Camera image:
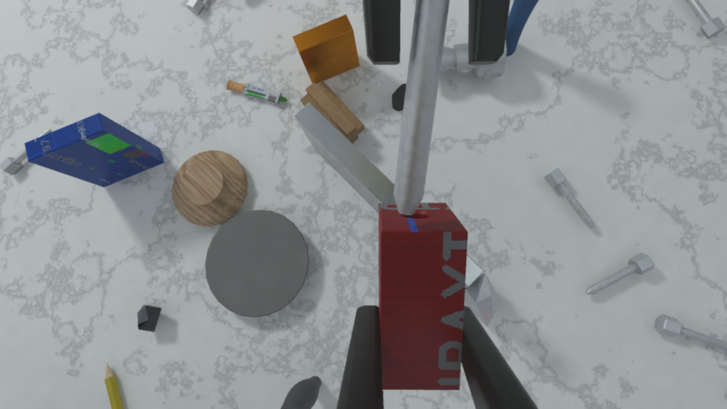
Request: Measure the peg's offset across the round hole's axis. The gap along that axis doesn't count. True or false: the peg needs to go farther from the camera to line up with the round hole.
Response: True
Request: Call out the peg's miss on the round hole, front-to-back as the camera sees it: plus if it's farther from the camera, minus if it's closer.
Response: -12 mm
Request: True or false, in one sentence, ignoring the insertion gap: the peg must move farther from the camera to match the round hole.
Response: True, it must move farther from the camera.
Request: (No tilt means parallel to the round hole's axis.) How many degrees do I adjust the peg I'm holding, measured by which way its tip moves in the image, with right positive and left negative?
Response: 6°
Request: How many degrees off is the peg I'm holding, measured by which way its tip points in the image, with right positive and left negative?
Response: -6°
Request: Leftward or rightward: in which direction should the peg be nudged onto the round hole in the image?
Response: Rightward
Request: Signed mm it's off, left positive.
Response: 2 mm
